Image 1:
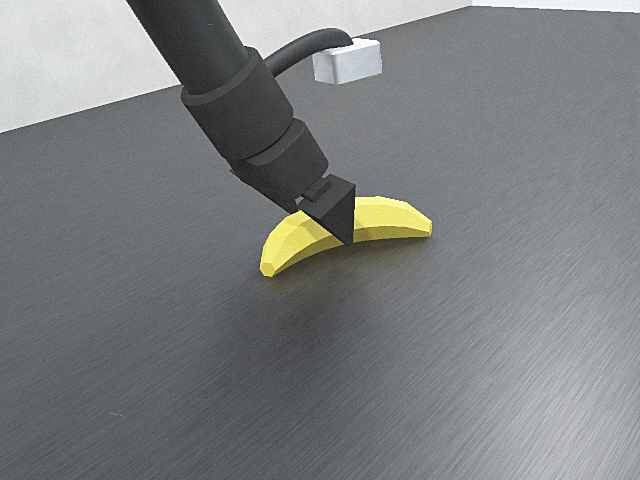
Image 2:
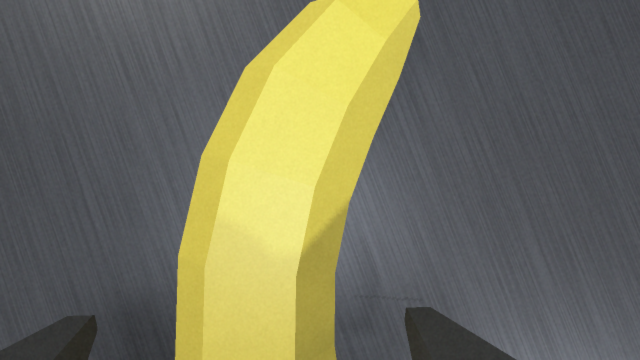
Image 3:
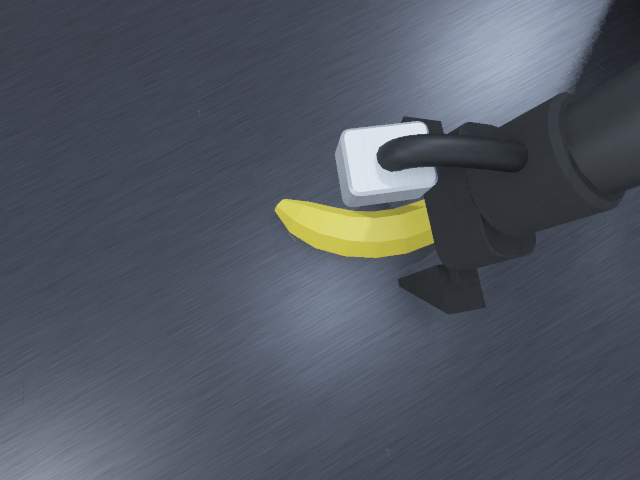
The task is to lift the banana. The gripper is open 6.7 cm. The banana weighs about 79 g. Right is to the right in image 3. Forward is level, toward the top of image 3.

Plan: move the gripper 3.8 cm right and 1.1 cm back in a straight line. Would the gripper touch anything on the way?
Yes.
